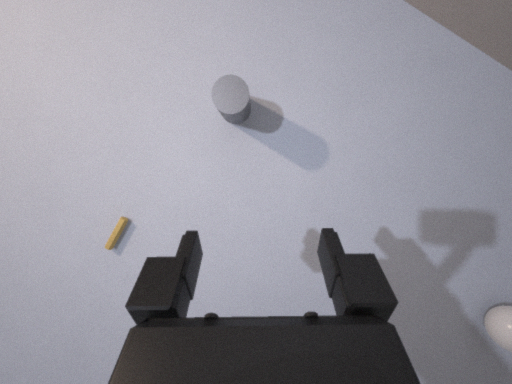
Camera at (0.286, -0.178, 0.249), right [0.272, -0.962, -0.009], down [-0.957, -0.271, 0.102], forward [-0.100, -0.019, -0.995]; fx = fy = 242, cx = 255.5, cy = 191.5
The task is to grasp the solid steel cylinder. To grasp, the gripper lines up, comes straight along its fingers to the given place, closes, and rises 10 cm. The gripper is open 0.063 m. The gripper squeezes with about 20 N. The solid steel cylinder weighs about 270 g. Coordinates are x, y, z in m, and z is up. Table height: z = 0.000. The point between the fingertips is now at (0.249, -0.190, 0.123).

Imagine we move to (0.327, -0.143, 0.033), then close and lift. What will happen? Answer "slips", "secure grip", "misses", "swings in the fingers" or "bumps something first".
secure grip
